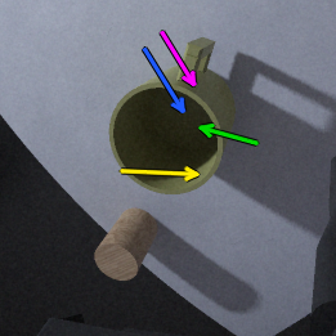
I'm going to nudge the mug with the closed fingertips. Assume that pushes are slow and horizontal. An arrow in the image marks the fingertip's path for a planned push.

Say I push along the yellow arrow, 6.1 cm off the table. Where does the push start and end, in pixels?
From (122, 171) to (196, 174)

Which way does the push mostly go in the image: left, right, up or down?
right

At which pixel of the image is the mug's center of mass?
(182, 114)

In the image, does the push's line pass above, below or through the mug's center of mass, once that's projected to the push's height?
Below it

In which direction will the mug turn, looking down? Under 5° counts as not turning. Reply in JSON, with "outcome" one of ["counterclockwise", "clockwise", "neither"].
{"outcome": "counterclockwise"}
